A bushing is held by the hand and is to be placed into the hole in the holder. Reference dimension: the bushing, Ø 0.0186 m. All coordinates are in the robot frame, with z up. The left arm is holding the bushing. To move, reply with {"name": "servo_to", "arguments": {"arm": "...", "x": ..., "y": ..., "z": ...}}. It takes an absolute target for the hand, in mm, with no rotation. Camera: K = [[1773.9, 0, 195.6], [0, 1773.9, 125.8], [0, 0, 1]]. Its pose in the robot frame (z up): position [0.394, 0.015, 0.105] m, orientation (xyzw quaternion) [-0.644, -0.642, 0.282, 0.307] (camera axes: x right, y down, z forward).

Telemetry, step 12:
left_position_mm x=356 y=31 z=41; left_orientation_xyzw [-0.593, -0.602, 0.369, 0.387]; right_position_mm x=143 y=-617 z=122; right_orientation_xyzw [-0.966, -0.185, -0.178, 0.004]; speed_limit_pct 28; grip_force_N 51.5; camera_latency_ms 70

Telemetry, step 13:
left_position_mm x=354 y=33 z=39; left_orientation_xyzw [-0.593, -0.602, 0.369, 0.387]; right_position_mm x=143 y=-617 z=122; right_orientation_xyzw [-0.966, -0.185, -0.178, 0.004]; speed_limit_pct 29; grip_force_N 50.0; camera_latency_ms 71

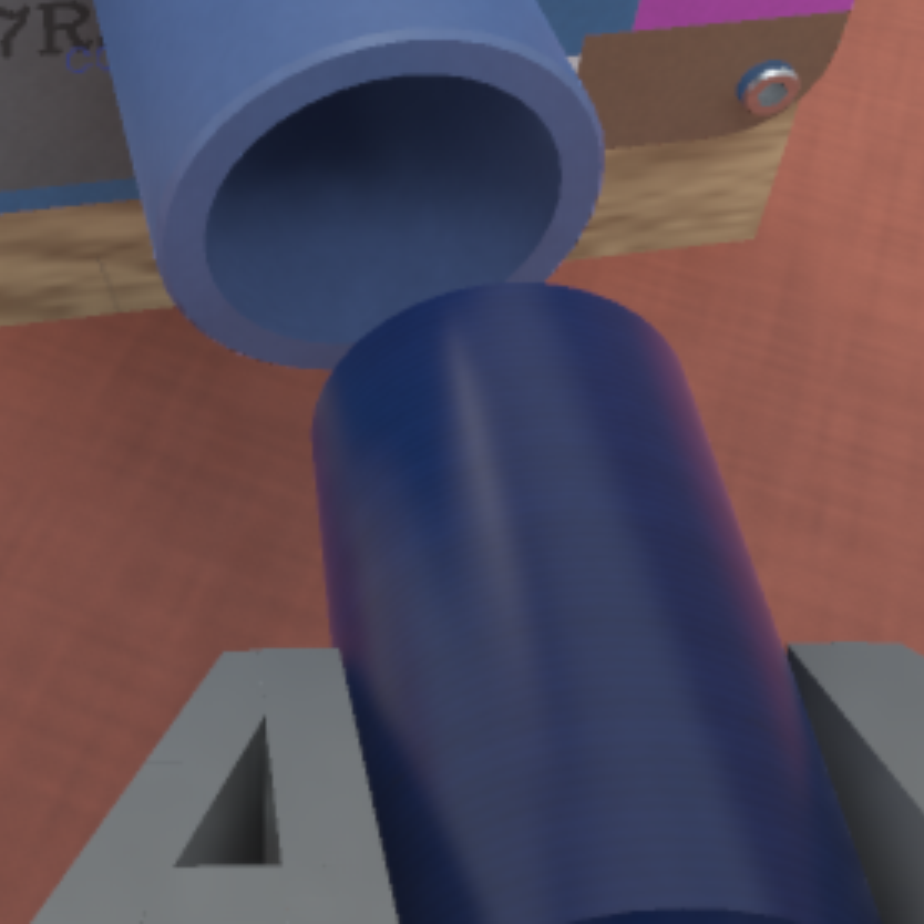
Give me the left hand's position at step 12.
x=356 y=31 z=41

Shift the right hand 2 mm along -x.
{"name": "servo_to", "arguments": {"arm": "right", "x": 141, "y": -617, "z": 122}}
